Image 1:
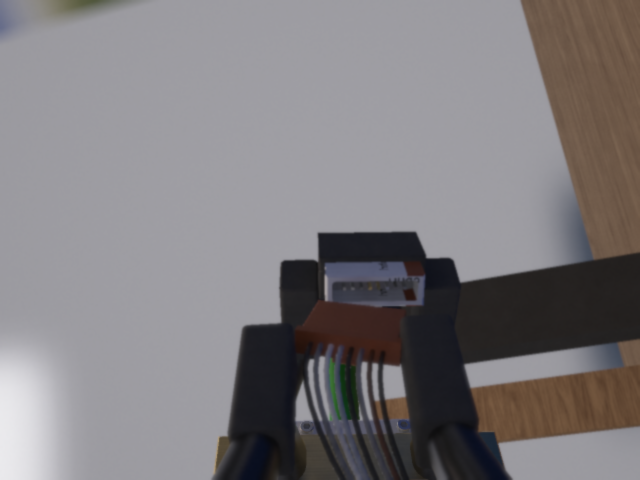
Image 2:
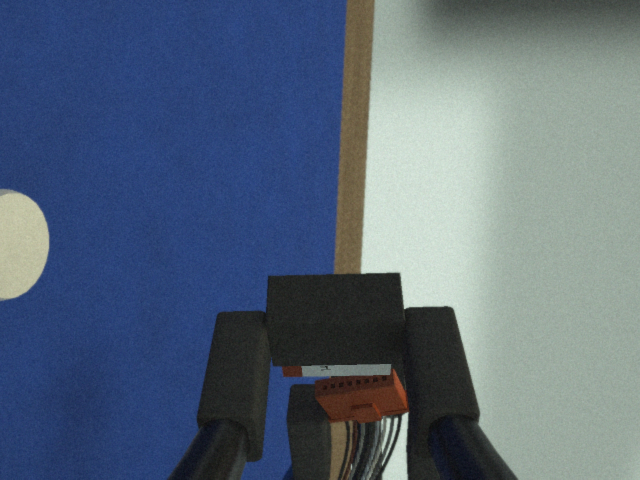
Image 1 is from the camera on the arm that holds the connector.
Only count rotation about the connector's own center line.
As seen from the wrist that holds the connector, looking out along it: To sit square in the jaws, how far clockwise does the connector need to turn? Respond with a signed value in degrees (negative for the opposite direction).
-5.0

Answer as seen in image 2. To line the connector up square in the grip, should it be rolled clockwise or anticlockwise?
clockwise

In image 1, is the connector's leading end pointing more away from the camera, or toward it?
away

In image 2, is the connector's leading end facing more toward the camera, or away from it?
toward

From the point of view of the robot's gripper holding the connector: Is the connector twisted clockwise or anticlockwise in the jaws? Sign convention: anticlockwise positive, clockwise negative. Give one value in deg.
-5.0
